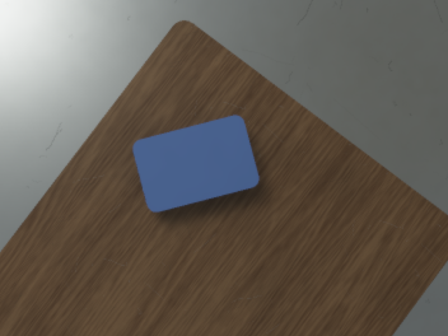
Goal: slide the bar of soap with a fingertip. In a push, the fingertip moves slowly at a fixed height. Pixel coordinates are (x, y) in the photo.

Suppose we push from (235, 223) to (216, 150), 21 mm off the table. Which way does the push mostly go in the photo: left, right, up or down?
up

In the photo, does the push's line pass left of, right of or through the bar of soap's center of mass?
Right of it

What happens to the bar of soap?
It slides, and turns counterclockwise by about 40° (seen from above).
